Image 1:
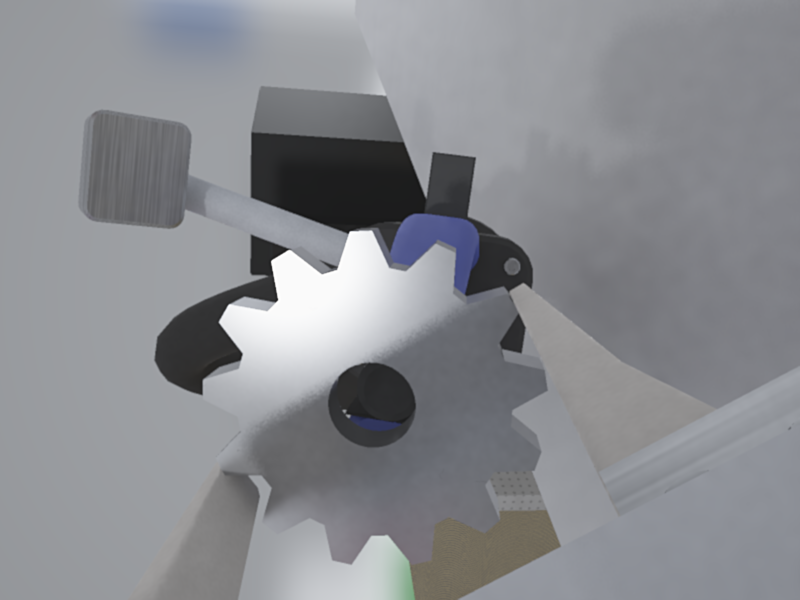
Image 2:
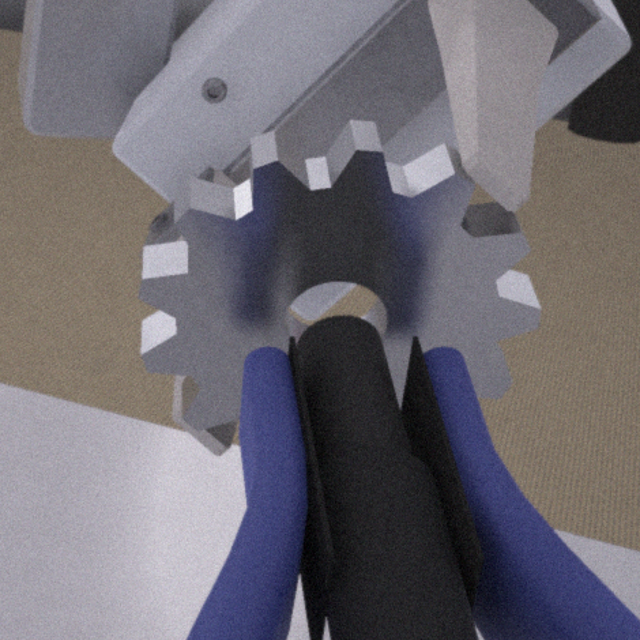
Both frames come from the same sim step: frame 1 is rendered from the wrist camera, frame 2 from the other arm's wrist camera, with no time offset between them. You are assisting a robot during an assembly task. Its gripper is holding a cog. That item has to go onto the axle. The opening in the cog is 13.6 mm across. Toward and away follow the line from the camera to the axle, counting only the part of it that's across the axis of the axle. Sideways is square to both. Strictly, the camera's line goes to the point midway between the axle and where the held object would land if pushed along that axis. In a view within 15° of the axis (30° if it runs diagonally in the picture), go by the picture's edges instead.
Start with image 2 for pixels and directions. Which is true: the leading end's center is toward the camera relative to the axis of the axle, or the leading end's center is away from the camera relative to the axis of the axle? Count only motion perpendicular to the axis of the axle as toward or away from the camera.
Toward
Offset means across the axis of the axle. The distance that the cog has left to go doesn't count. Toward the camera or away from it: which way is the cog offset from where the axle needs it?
Toward
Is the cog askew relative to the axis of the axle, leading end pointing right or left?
Left
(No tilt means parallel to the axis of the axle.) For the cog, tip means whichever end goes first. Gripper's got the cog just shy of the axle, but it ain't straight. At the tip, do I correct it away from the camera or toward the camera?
Away
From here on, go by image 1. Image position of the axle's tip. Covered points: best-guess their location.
(388, 390)
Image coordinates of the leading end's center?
(377, 391)
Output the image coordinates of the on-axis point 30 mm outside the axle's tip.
(357, 448)
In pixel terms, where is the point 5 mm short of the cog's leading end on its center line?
(373, 400)
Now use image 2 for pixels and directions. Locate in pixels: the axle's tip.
(337, 341)
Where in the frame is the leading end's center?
(335, 323)
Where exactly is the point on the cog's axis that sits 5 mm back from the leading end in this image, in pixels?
(332, 300)
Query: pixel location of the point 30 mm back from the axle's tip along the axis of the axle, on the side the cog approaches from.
(308, 212)
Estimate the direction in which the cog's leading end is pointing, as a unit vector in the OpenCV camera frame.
[-0.04, 0.54, -0.84]
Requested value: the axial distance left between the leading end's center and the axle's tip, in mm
1.8 mm
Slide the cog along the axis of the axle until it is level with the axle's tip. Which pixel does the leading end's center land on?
(337, 331)
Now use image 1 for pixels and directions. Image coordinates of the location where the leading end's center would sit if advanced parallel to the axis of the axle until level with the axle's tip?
(379, 388)
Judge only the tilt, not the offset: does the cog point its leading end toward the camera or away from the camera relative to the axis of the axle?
Toward
